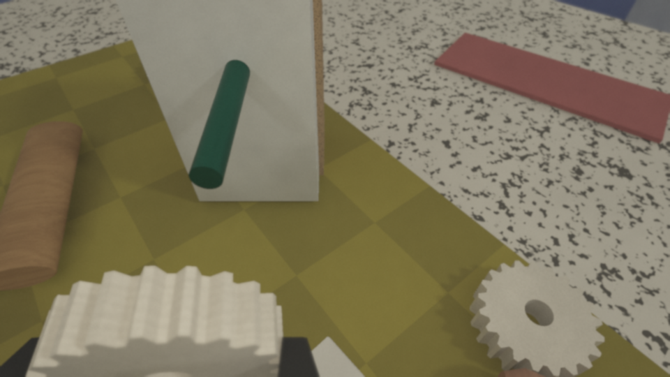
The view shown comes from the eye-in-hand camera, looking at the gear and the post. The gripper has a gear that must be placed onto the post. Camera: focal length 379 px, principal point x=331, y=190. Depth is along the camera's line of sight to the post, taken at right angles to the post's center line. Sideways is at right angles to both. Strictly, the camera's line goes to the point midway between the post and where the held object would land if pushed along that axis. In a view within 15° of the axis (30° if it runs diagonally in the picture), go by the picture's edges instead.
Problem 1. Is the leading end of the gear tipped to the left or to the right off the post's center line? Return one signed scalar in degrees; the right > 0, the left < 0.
-7
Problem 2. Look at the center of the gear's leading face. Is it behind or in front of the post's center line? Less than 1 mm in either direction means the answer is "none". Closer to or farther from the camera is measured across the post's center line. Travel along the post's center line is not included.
Behind
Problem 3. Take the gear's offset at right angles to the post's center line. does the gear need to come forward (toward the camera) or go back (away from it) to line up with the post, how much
forward, 4.0 mm
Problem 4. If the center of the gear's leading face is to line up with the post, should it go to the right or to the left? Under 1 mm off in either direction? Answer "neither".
Left
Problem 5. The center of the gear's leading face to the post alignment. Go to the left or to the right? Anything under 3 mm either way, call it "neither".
neither
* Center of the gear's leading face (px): x=175, y=319
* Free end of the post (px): x=206, y=178
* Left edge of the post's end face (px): x=188, y=173
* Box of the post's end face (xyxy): [188, 166, 223, 189]
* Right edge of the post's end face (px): x=222, y=182
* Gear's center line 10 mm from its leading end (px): x=169, y=364
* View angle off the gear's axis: 67°
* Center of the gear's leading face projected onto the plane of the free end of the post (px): x=211, y=188
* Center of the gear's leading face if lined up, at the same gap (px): x=166, y=311
